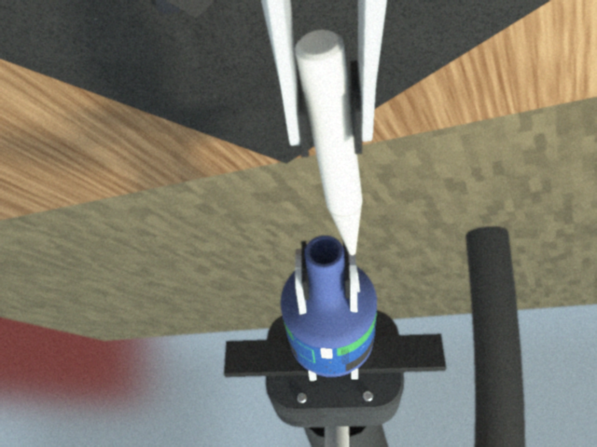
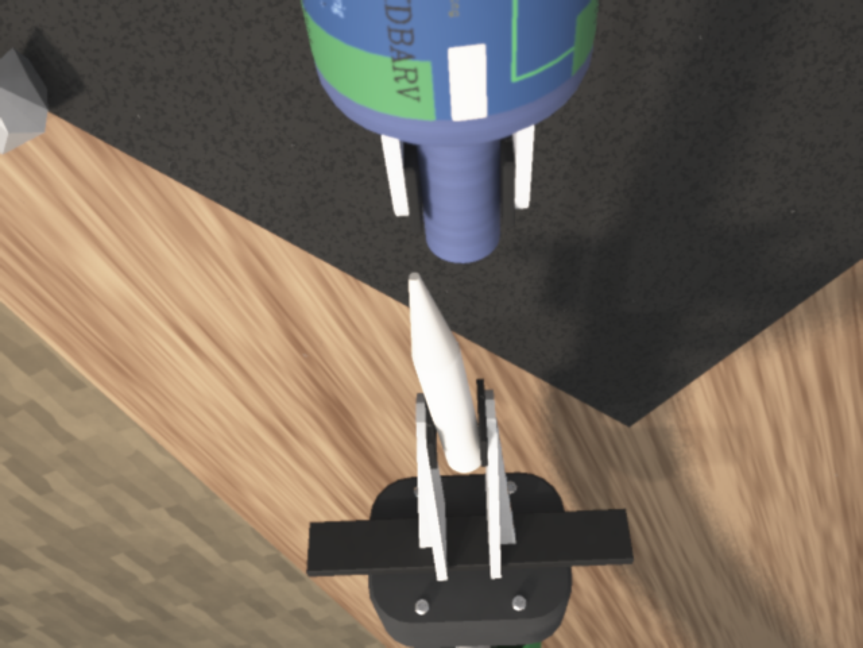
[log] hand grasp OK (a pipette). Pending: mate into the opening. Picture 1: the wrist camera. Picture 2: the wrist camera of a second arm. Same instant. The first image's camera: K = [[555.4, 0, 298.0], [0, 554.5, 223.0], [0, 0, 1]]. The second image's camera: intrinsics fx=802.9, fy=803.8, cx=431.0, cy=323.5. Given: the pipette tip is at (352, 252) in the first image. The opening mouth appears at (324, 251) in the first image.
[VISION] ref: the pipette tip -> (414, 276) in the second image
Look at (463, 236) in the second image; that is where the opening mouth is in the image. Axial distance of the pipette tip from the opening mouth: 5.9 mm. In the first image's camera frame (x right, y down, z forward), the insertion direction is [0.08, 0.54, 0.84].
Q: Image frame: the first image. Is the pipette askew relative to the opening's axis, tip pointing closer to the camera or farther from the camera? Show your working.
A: If it were straight, the pipette would be seen about 30° from end-on
It's seen about 33° from end-on
Its rear end leans 33 - 30 = 3° farther from the camera, so its tip points closer to the camera
So: Closer
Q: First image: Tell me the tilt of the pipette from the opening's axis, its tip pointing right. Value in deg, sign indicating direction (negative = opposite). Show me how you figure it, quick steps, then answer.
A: Tip at (352, 252)
50 mm back along its center line: (336, 153)
If it were straight, that would be at (352, 160)
The difference has a component of 15.6 px left
At about 3.71 px/mm, that's 15.6 / 3.71 = 4.2 mm
Its rear end leans asin(4.2 / 50) = 5° that way, so its tip points right
So: 5
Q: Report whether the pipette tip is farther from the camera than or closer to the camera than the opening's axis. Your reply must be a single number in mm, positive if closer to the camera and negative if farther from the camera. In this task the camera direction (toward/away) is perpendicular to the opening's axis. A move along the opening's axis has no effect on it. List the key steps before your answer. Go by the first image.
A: The first image: tip at (352, 252), opening at (324, 251)
The second image: tip at (414, 276), opening at (463, 236)
Let g be the gap along the axis, d the offset away from the first image's camera, and s the offset to the right in the first image
s ≈ 9.8 mm
In the first image it looks -1.2 mm out along the axis: 0.5 g + 0.87 d - 0.04 s = -1.2
In the second image it looks 7.2 mm out along the axis: 0.67 g - 0.74 d = 7.2
Solving: g = 5.9 mm, d = -4.3 mm
So: 4.3
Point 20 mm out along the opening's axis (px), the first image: (321, 220)
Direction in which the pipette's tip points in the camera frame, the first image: [0.16, 0.58, 0.80]
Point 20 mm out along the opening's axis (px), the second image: (466, 300)
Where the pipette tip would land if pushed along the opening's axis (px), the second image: (411, 256)
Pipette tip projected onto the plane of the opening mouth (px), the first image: (352, 260)
